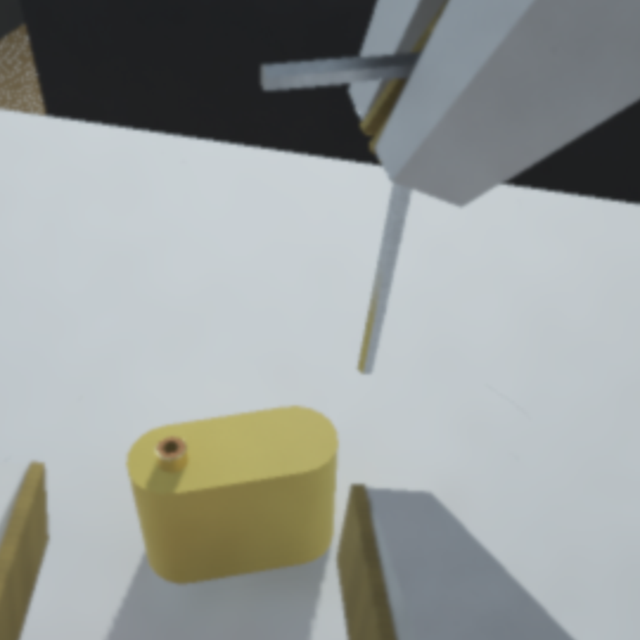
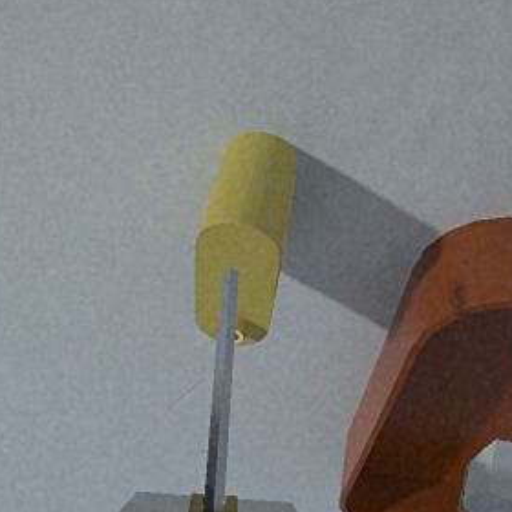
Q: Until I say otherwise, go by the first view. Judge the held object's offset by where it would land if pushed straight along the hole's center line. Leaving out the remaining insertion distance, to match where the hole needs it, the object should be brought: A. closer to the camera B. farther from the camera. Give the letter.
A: A
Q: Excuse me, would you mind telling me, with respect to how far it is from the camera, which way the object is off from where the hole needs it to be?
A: Too far from the camera
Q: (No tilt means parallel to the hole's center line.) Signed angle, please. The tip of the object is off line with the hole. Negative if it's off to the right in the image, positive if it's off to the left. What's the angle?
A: 3°
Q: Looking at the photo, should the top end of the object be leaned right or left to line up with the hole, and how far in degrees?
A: Left, 3°
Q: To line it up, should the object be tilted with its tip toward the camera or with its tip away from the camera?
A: Tilt it 7° with its tip toward the camera.
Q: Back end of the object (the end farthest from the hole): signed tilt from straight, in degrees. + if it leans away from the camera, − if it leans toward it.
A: -7°
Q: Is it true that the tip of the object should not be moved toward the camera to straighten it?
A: No
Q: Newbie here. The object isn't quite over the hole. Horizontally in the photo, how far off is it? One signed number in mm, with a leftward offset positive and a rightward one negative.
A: -40.8 mm
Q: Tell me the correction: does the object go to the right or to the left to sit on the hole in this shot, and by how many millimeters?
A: To the left, 40.8 millimeters
